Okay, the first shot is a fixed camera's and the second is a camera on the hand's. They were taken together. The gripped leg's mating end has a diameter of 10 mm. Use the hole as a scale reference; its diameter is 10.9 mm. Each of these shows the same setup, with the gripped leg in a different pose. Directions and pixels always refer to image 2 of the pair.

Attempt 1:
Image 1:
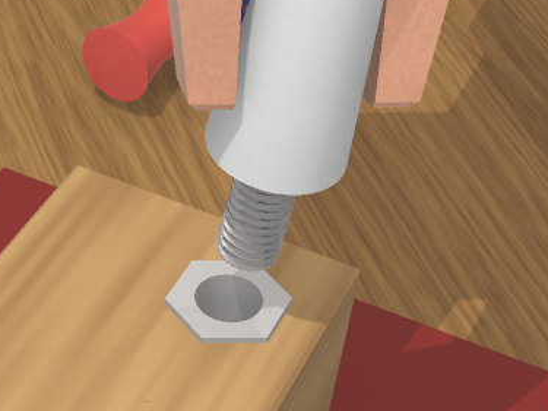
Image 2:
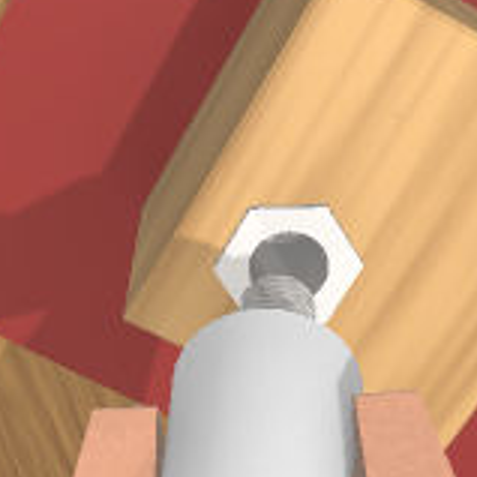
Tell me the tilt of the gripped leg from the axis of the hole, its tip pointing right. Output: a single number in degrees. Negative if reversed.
+6

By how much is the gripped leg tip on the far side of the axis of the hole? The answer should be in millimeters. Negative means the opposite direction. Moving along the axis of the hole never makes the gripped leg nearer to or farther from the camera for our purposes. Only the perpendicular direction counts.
+0.9

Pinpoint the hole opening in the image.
(288, 268)

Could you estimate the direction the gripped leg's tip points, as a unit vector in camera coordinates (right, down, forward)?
[0.08, -0.20, 0.98]

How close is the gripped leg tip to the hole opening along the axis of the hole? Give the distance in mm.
9.0 mm

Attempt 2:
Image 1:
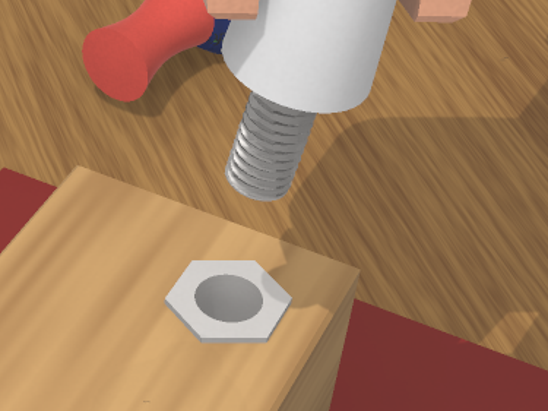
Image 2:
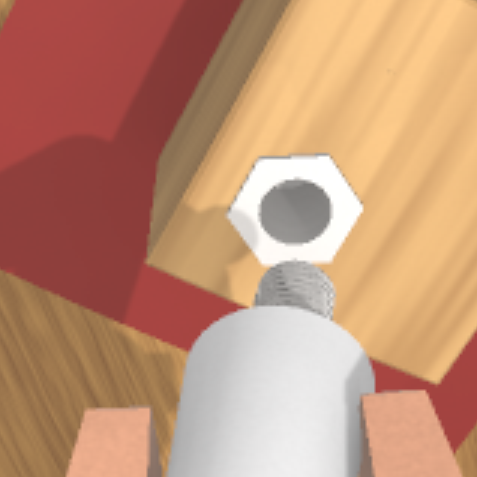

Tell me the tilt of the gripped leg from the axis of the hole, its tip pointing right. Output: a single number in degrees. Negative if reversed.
+9

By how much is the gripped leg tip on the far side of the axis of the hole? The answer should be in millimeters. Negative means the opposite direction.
-1.1

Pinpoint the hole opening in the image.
(295, 212)

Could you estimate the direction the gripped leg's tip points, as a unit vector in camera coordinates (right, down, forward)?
[0.13, -0.27, 0.95]

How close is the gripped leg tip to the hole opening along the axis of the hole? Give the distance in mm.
24.6 mm

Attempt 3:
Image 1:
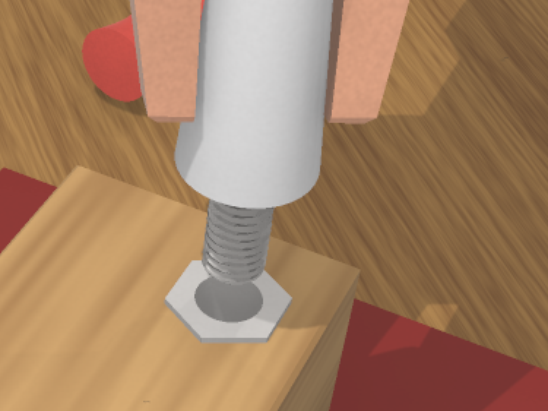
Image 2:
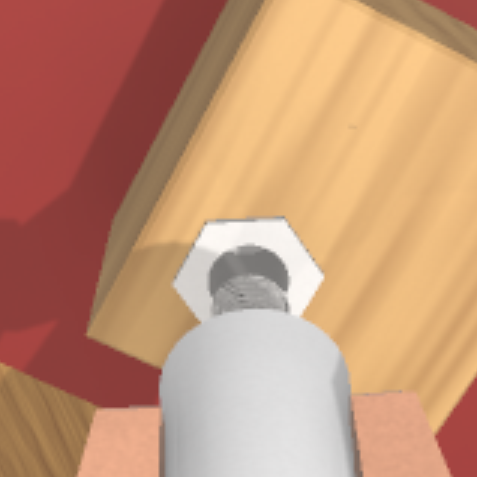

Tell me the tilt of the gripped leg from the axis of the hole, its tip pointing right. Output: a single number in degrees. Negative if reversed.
0

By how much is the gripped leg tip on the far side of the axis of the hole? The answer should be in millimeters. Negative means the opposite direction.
0.0

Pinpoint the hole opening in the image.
(248, 281)

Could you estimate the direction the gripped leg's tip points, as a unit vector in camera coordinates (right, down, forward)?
[-0.02, -0.20, 0.98]

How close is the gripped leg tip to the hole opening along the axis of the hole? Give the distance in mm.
7.3 mm

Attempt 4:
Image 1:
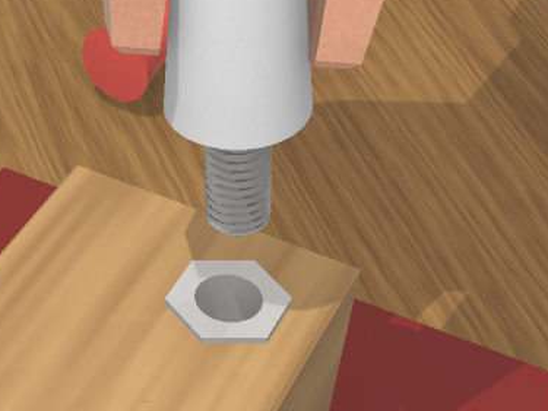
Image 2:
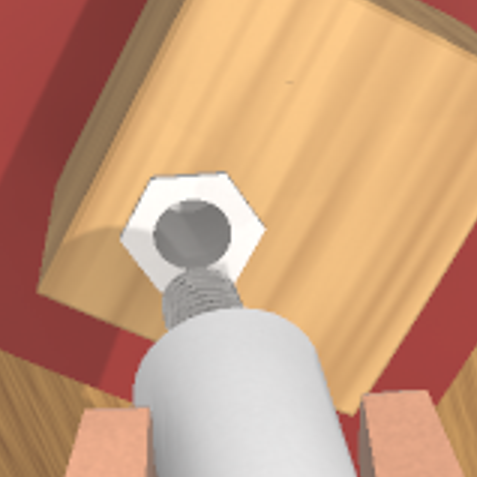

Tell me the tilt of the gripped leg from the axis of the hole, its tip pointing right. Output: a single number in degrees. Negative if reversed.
-6

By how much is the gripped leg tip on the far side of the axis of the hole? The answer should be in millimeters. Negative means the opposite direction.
+1.9

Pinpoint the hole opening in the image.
(192, 235)

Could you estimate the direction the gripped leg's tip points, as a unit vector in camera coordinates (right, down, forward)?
[-0.20, -0.24, 0.95]

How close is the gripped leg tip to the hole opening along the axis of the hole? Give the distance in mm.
15.3 mm
